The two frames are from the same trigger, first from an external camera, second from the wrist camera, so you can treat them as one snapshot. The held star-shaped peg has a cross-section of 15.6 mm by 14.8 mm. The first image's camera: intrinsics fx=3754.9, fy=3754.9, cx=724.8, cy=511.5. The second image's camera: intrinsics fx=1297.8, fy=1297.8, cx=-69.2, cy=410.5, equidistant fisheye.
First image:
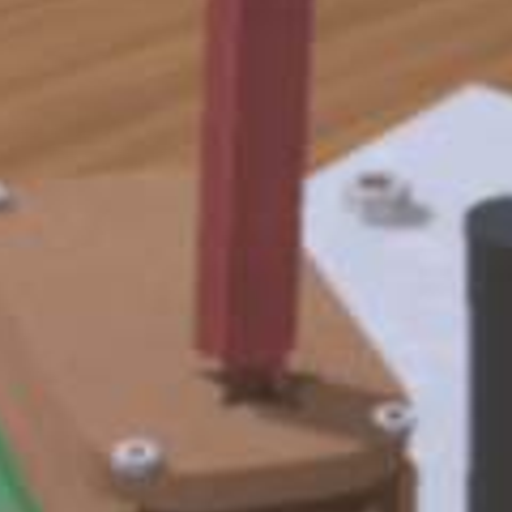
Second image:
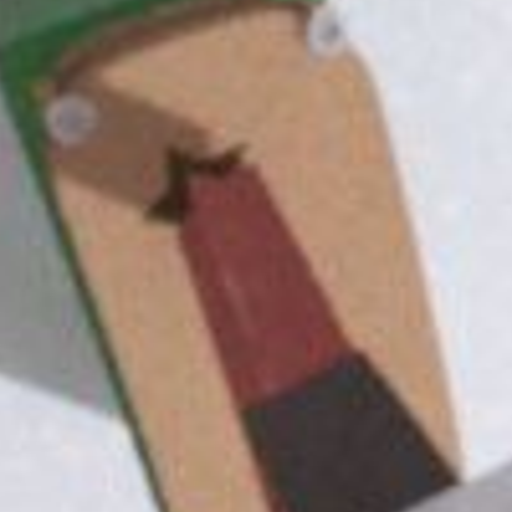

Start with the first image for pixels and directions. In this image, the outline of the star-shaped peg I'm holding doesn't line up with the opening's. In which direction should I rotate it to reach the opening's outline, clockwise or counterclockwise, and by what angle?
Clockwise, 9°.

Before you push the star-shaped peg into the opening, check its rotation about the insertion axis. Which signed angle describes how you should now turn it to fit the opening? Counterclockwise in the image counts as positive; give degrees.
-9°

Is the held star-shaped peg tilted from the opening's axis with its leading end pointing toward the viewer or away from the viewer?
Toward

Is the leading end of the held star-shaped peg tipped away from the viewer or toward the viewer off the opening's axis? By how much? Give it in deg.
Toward, 6 degrees

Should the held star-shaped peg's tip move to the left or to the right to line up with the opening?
Right

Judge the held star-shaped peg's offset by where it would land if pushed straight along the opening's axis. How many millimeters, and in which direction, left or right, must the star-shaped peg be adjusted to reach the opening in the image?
2.2 mm, right

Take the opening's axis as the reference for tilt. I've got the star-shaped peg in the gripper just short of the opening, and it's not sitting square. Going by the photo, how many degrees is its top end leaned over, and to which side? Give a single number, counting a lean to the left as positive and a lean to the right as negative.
-2°

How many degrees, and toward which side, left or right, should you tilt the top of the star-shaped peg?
2 degrees, left
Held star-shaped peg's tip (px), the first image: (247, 359)
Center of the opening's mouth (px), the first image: (262, 383)
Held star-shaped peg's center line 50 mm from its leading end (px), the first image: (261, 37)
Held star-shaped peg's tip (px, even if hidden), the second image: (224, 206)
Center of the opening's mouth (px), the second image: (204, 197)
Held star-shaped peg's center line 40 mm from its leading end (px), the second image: (284, 339)
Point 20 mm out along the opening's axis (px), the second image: (233, 241)
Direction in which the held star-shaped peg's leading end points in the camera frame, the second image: [0.02, -0.53, 0.85]
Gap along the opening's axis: 3.9 mm
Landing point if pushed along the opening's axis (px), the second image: (219, 198)
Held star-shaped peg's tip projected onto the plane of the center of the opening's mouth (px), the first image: (246, 382)
